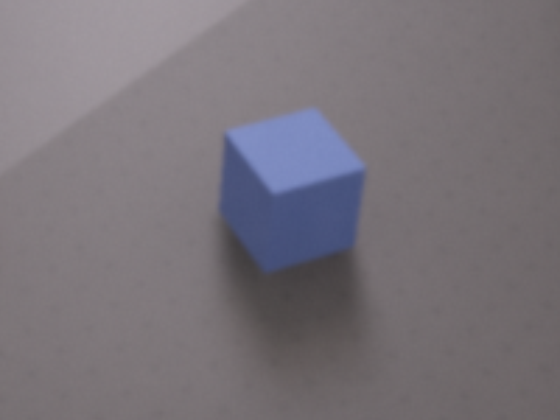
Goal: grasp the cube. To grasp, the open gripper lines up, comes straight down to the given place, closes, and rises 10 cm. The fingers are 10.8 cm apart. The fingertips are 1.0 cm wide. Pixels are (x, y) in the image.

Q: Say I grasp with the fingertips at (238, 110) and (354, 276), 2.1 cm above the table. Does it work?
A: Yes
